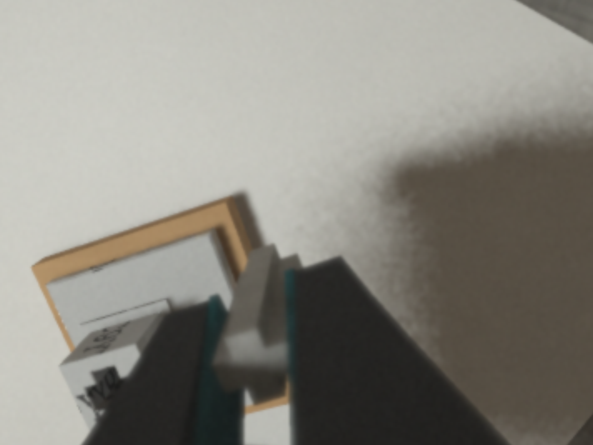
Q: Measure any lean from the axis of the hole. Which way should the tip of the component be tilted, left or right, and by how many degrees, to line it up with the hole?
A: Right, 5 degrees
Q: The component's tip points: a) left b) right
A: a
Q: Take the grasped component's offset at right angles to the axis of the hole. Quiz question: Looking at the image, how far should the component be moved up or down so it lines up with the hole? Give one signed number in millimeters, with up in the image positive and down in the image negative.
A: -28.6 mm
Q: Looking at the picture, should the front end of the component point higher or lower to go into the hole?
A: lower
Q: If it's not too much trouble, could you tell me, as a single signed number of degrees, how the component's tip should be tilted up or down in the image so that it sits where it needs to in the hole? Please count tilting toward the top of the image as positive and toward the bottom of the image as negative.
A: -2°
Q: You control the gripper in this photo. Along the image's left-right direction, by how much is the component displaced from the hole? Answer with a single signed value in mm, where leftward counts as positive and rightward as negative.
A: -31.2 mm
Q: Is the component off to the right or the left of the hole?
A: It's off to the right.
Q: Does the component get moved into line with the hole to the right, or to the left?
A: left
